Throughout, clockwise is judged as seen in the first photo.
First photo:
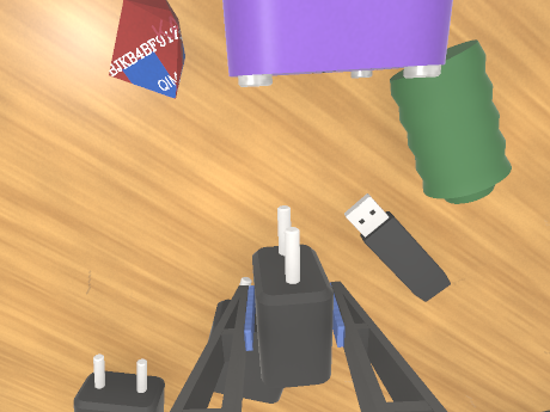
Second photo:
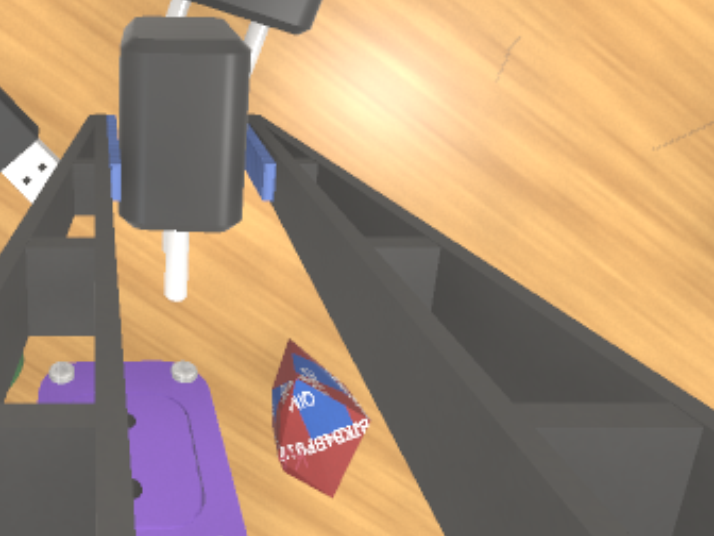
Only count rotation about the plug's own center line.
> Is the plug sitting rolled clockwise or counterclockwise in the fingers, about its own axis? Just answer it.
Counterclockwise
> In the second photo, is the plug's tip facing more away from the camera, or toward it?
Away
